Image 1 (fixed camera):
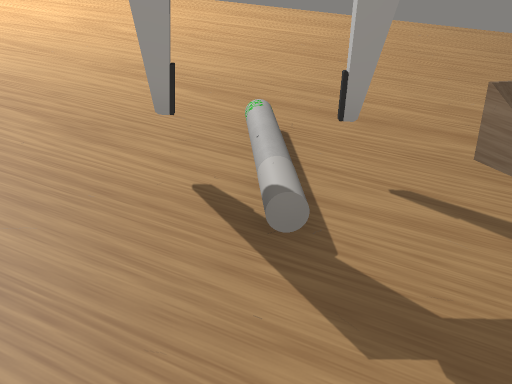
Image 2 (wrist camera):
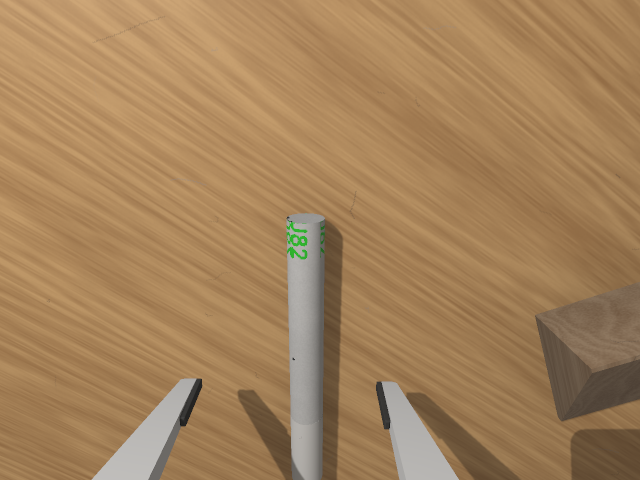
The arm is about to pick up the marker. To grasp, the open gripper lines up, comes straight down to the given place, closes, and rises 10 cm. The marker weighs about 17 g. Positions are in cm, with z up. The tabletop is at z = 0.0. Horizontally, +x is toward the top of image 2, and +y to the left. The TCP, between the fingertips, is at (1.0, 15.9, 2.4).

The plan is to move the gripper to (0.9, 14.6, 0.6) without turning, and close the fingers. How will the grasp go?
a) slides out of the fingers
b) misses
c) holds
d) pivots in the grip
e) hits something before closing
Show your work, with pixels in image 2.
Open fingertips: (241, 358) and (398, 360)
Their height above the table: 0.6 cm
Way in: clear.
The fingers overlap it by 1.0 cm from their tips.
Width at the pads: 1.5 cm
Once gripped, the pads press on it head-on.
Weight: about 17 g
Center of mass: (306, 361), 0.0 cm horizontally from the middle of where it's gripped
The pads can hold that.
Answer: c

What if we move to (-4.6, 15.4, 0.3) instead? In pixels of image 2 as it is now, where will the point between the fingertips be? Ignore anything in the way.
(304, 442)

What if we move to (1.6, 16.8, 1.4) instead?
(270, 356)
